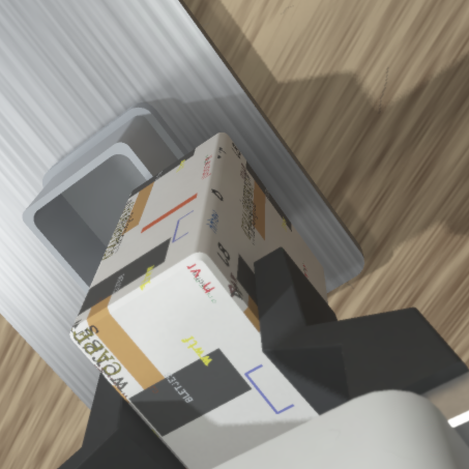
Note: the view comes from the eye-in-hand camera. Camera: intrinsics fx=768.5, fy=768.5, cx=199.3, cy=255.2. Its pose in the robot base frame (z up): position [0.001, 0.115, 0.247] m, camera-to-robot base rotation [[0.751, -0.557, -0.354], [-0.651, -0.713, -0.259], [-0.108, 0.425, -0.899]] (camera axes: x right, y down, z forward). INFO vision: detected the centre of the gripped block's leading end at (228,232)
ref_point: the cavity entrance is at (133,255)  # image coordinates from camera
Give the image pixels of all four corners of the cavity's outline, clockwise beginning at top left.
(28,217), (121,148), (236,292), (143,349)

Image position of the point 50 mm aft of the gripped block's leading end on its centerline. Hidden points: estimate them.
(214,352)

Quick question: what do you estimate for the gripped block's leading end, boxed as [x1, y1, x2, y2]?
[133, 133, 321, 319]

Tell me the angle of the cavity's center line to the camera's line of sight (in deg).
27.6°

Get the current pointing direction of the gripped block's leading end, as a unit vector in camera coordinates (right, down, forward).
[0.08, -0.44, 0.89]

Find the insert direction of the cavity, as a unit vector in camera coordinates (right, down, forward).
[0.11, -0.43, 0.90]

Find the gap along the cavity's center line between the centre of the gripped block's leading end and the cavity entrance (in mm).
2.6 mm

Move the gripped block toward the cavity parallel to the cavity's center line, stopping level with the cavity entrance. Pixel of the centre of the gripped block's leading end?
(229,227)

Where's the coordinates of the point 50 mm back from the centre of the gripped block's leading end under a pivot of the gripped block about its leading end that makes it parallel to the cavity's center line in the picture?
(206,348)

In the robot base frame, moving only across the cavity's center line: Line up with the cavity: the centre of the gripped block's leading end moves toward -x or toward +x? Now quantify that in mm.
-x, 22.8 mm

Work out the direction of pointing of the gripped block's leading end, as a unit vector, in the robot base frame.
[-0.01, 0.03, -1.00]

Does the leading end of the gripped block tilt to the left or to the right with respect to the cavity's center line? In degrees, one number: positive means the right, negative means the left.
-1.7

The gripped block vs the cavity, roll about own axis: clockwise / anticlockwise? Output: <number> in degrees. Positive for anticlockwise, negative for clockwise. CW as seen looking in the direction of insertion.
-1.5

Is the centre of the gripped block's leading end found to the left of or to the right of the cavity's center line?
right

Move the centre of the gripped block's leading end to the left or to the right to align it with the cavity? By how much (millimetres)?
left, 19.6 mm

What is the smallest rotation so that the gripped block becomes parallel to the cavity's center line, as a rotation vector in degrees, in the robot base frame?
[-2, -1, 0]

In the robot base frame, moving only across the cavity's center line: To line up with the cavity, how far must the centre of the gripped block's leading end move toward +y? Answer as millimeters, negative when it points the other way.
8.8

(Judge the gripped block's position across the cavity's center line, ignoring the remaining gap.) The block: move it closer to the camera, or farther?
Farther

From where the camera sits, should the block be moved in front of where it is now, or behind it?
behind
